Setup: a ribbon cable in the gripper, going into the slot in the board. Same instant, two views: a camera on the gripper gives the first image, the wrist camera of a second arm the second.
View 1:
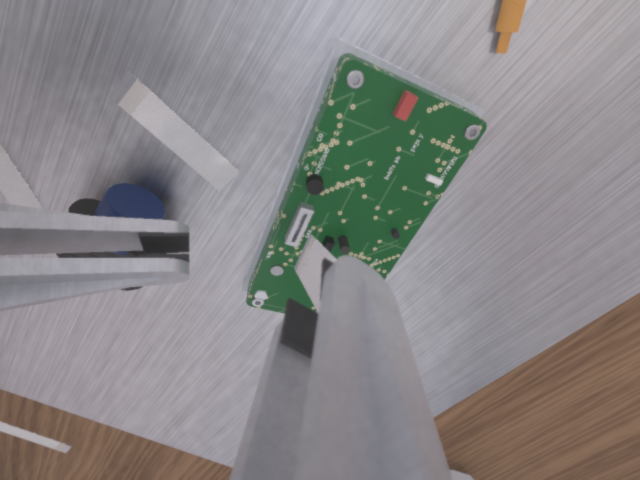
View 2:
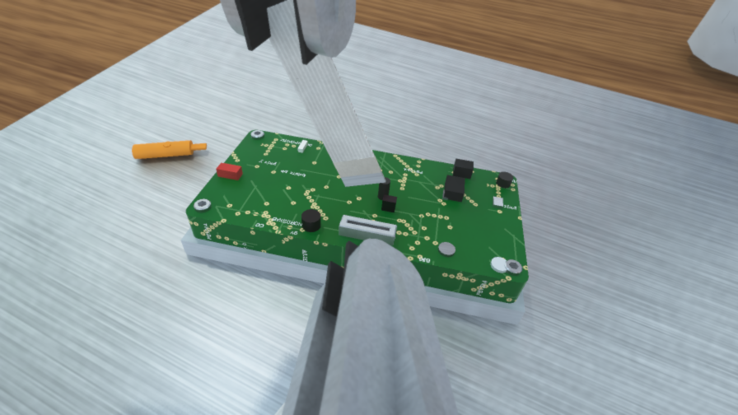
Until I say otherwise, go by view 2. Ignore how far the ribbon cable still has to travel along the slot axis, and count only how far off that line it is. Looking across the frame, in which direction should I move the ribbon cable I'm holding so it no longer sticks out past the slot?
To the right.
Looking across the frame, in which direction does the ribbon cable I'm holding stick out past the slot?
To the left.
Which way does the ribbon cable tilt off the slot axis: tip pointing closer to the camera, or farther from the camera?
closer
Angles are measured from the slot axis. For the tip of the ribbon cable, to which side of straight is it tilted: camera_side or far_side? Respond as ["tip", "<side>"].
["tip", "camera_side"]
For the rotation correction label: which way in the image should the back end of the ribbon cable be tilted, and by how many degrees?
Right, 25°
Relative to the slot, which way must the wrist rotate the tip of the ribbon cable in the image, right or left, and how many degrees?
Left, 25 degrees
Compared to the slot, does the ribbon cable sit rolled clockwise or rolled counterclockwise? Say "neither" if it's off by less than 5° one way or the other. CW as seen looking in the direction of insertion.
clockwise
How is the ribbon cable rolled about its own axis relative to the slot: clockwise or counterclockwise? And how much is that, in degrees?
clockwise, 7°
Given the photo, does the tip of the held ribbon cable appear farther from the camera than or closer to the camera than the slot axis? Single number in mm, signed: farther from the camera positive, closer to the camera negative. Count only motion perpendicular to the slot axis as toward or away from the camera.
0.5
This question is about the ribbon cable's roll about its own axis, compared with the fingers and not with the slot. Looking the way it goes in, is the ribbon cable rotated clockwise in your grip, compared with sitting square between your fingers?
No
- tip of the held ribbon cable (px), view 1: (302, 251)
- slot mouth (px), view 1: (299, 228)
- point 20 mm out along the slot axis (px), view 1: (300, 258)
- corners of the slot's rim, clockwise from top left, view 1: (304, 213), (307, 214), (294, 242), (291, 241)
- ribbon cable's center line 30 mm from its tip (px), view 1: (319, 275)
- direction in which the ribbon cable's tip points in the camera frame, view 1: [-0.25, -0.21, 0.95]
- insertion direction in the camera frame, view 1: [-0.10, -0.60, 0.80]
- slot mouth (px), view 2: (368, 224)
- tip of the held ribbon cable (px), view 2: (365, 183)
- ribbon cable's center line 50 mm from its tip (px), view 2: (292, 32)
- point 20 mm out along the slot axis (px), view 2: (372, 181)
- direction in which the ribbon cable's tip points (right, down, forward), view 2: [0.36, 0.73, 0.58]
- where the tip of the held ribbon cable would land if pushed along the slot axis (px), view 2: (361, 223)
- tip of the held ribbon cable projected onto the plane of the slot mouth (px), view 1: (301, 224)
